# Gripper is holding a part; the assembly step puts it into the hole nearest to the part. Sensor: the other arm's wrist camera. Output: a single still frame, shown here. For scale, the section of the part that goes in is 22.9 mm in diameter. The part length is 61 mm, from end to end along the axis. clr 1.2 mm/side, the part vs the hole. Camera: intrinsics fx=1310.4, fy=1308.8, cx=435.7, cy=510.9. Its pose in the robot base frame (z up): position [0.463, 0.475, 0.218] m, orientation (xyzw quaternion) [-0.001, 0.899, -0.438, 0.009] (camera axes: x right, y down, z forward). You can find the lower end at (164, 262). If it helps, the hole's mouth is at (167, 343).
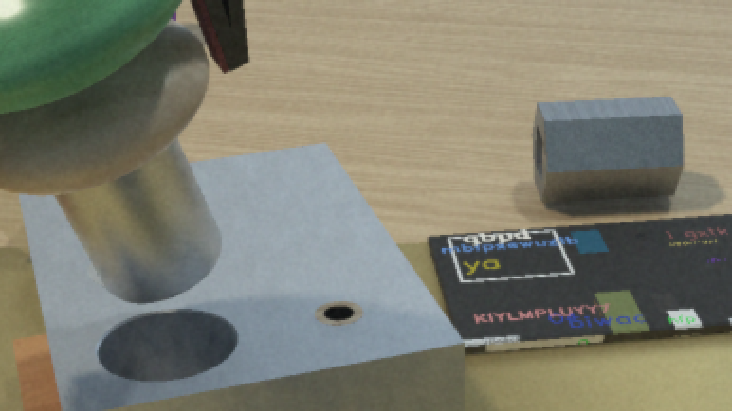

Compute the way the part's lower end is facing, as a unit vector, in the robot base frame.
[-0.22, -0.20, -0.96]
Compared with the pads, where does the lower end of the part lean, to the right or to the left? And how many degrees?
0°
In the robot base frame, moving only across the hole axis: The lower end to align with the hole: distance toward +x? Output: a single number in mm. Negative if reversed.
0.5
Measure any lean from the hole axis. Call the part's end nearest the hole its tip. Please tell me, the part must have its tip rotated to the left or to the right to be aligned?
To the left.
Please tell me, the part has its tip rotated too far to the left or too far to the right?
Too far to the right.
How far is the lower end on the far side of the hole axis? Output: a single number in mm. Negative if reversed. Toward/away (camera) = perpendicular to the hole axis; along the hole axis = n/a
5.4
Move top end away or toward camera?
away
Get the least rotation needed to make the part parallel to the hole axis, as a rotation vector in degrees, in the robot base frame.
[12, -13, 0]
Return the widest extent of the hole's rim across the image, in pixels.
139 px
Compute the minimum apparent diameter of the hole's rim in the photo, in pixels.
69 px
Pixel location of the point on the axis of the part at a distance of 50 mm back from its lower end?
(37, 11)
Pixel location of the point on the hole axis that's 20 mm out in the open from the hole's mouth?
(150, 244)
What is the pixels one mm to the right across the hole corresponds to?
5.5
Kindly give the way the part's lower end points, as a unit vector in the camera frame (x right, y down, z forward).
[0.24, 0.63, 0.74]
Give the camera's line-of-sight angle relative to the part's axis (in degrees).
57°
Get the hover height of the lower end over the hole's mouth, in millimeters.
13.5 mm
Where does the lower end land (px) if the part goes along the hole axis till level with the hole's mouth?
(174, 328)
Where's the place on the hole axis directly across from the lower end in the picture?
(156, 277)
